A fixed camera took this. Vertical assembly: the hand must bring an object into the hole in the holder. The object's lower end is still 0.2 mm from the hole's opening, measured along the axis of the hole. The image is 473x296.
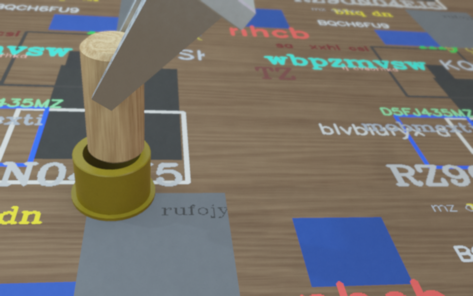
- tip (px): [116, 149]
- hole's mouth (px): [112, 151]
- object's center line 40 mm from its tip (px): [112, 60]
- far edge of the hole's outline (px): [111, 135]
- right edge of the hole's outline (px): [140, 150]
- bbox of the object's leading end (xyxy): [93, 136, 139, 163]
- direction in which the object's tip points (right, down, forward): [-0.10, 0.81, 0.58]
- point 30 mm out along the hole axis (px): [108, 87]
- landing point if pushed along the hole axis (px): [116, 149]
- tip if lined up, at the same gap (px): [112, 151]
